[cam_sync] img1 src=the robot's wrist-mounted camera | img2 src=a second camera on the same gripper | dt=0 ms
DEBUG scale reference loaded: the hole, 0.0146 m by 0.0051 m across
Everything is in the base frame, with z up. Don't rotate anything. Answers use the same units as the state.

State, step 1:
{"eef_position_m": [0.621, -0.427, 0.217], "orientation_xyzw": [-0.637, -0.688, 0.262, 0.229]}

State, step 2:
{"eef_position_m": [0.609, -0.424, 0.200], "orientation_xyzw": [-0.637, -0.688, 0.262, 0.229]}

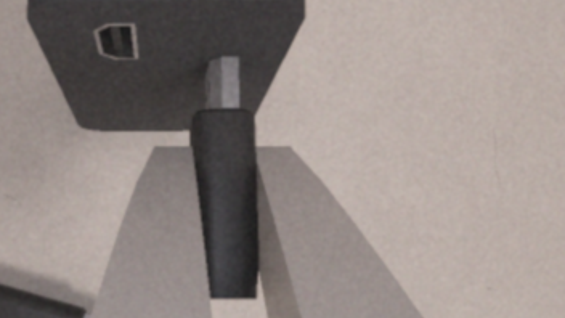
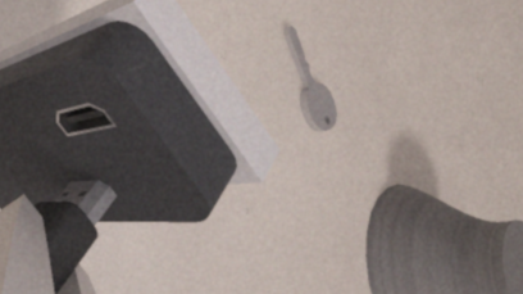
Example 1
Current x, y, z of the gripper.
[0.609, -0.424, 0.200]
